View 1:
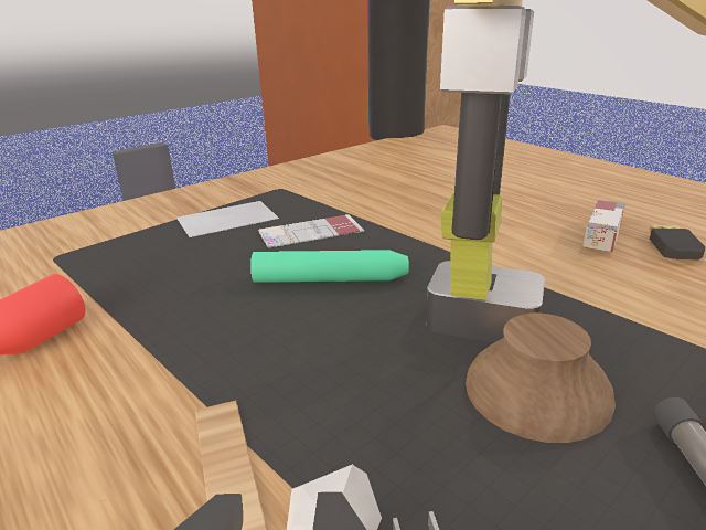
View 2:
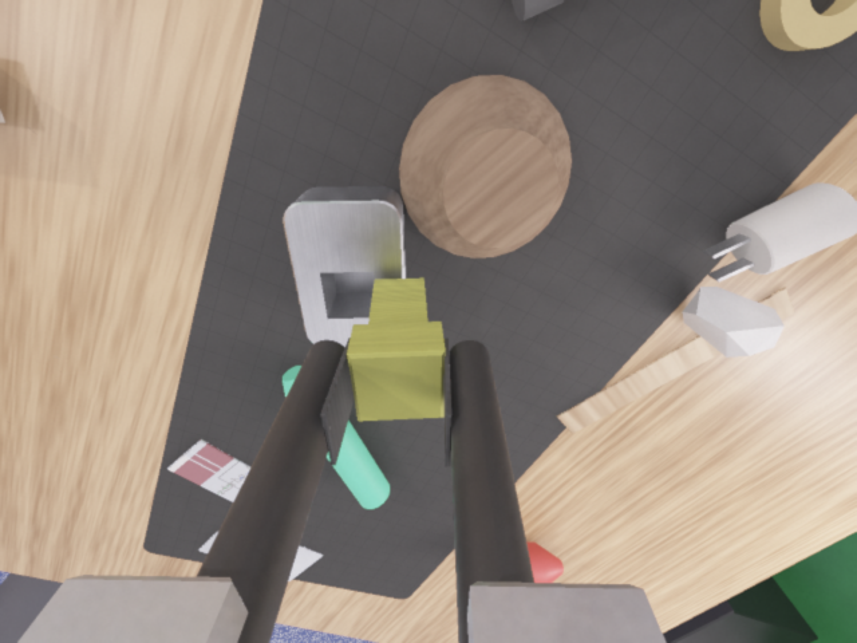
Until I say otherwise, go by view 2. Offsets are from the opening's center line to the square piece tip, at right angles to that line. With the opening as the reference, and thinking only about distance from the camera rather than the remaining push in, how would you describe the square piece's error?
Closer to the camera than the target
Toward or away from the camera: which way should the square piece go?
Away from the camera
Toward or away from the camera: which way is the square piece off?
Toward the camera
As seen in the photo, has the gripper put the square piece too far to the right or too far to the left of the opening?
It has put it too far to the right.
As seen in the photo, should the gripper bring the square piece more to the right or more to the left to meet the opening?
It should bring it more to the left.
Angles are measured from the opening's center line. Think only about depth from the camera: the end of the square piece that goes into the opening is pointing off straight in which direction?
Toward the camera
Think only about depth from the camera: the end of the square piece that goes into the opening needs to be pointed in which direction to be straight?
Away from the camera
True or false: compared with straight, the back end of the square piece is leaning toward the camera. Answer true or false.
false
